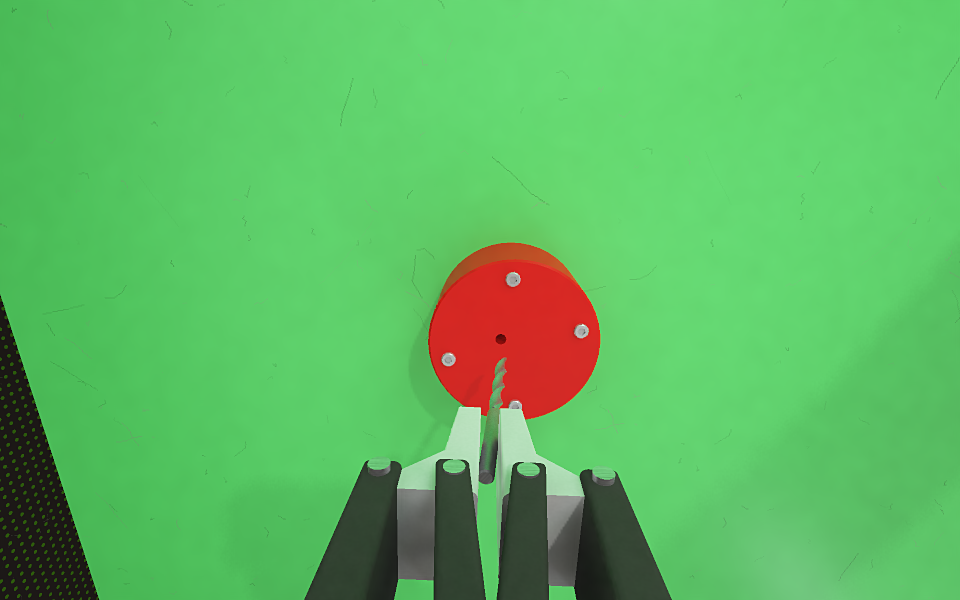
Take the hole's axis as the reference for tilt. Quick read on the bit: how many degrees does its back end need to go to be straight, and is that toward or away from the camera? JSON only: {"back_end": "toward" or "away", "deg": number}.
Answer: {"back_end": "toward", "deg": 2}
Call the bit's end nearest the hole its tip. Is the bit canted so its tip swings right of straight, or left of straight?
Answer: Right
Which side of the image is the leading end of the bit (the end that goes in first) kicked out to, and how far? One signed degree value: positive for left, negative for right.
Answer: -5°
